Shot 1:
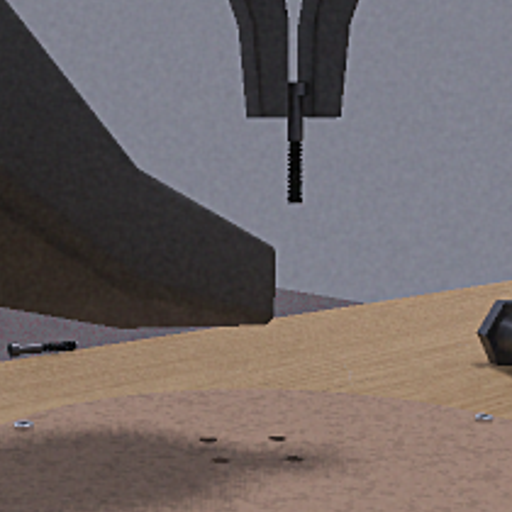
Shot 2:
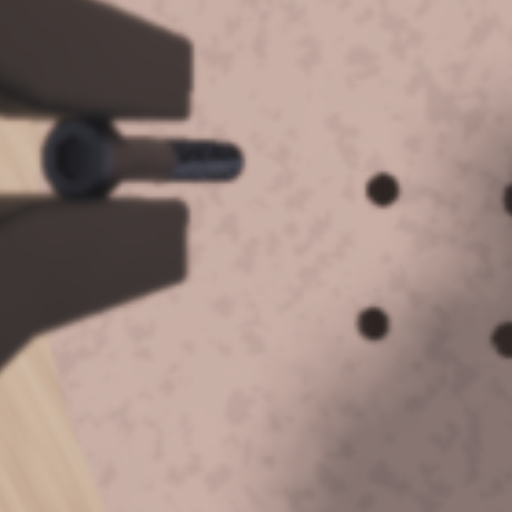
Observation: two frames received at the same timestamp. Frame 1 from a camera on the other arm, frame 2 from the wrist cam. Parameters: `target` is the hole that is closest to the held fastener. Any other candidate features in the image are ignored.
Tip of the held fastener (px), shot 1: (294, 203)
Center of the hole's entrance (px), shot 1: (277, 438)
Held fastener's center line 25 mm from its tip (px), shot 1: (295, 94)
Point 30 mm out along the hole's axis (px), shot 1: (283, 322)
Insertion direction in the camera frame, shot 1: [-0.03, 0.96, 0.29]
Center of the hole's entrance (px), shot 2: (382, 190)
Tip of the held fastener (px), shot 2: (226, 161)
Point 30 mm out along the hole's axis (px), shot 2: (308, 181)
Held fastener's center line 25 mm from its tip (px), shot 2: (91, 158)
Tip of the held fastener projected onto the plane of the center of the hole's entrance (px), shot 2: (400, 184)
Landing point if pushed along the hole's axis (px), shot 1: (283, 441)
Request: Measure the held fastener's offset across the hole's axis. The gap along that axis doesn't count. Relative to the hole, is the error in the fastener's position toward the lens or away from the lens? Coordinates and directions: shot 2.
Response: Toward the lens
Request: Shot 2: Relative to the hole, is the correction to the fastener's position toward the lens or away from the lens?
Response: Away from the lens
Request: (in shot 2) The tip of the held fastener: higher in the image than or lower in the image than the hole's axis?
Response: Higher
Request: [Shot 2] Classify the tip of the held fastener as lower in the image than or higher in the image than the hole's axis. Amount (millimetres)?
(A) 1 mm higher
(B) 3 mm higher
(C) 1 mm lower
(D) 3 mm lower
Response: A
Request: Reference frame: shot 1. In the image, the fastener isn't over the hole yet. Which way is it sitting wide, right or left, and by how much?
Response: Right, 1 mm
